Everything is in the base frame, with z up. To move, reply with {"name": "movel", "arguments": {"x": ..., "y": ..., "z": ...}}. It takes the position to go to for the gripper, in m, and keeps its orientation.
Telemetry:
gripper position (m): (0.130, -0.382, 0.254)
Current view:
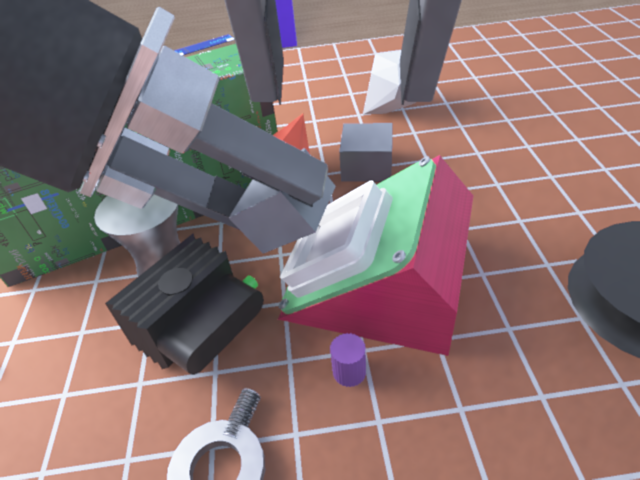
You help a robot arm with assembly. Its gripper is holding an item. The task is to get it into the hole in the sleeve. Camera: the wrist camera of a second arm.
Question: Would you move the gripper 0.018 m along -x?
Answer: {"name": "movel", "arguments": {"x": 0.112, "y": -0.382, "z": 0.254}}
